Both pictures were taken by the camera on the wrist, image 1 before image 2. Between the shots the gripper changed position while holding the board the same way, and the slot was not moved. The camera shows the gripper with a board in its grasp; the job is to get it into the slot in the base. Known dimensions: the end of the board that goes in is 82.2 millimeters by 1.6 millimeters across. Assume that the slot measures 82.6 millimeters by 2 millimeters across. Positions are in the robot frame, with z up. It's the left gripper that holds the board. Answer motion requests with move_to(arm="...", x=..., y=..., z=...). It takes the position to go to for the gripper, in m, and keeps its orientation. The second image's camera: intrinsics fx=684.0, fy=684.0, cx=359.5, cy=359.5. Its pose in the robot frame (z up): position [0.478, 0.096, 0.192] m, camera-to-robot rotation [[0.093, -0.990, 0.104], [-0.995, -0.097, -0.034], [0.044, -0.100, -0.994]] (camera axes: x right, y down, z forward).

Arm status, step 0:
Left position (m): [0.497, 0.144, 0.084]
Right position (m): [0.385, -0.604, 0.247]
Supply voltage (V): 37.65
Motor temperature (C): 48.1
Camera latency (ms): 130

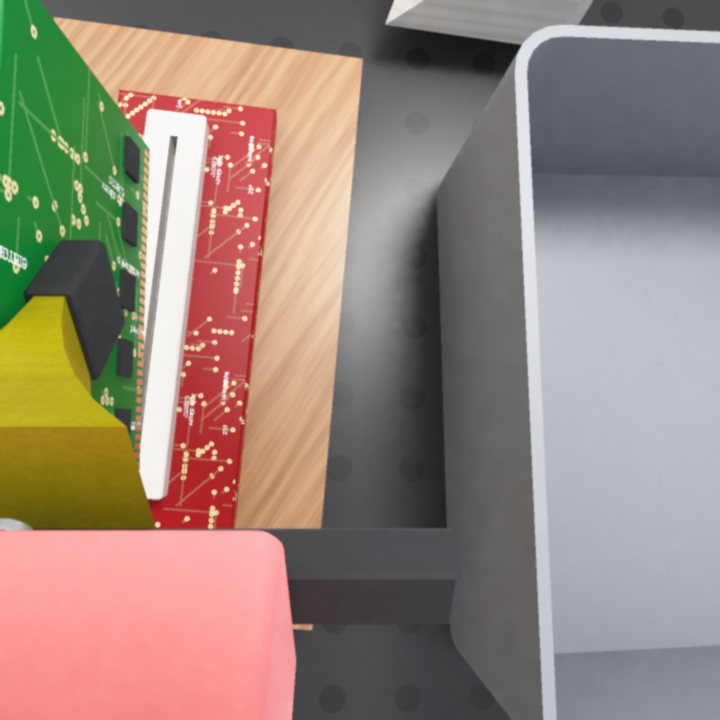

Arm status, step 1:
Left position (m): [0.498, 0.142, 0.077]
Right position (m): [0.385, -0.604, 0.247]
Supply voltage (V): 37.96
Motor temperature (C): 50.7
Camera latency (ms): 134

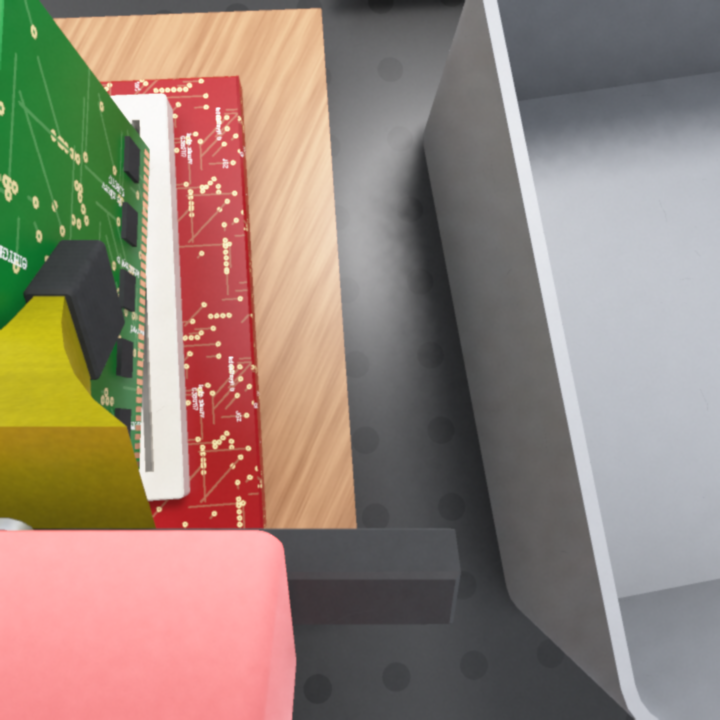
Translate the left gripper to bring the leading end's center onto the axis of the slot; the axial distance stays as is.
move_to(arm="left", x=0.506, y=0.143, z=0.077)
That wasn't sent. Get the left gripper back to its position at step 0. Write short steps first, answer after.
Now at [0.498, 0.142, 0.077]
Move by [-0.001, 0.002, 0.007]
x: 0.498 - 0.001 = 0.497
y: 0.142 + 0.002 = 0.144
z: 0.077 + 0.007 = 0.084
Answer: move_to(arm="left", x=0.497, y=0.144, z=0.084)
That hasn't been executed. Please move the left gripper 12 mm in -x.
move_to(arm="left", x=0.486, y=0.142, z=0.077)
